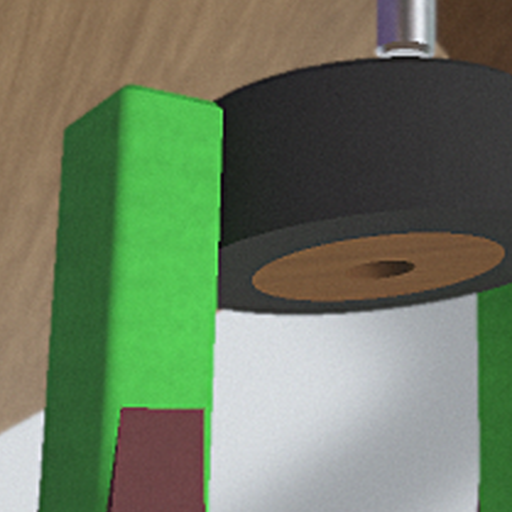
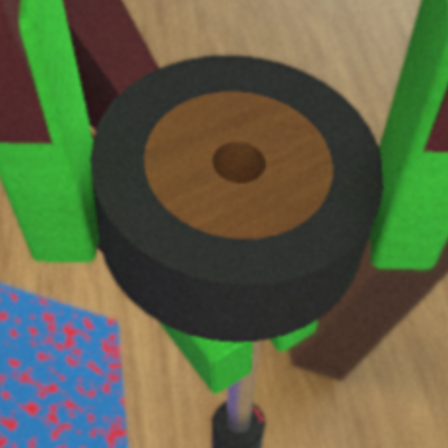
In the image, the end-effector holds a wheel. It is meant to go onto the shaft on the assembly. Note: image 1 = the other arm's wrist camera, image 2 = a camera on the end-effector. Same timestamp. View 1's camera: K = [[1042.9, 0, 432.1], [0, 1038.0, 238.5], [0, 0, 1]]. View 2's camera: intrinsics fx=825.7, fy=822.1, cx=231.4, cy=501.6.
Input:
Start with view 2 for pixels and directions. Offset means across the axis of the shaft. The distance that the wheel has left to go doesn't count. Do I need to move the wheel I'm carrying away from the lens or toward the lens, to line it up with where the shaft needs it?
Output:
I need to move it away from the lens.
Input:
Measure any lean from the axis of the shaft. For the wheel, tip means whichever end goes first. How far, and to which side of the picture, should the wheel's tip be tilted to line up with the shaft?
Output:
2.8° to the right
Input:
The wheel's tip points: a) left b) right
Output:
a
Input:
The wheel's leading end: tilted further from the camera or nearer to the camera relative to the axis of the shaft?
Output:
Nearer
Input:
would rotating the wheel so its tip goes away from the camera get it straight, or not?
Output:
yes
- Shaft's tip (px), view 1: (405, 57)
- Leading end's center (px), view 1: (364, 137)
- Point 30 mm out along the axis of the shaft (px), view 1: (406, 431)
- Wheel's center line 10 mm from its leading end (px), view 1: (378, 256)
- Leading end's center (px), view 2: (231, 233)
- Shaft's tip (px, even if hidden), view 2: (251, 249)
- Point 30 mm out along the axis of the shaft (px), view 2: (265, 67)
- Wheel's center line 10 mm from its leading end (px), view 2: (238, 170)
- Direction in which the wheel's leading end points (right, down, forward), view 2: [-0.07, 0.36, 0.93]
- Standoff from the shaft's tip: 7 mm
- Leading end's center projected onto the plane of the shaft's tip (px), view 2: (230, 264)
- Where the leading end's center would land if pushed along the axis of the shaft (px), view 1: (364, 58)
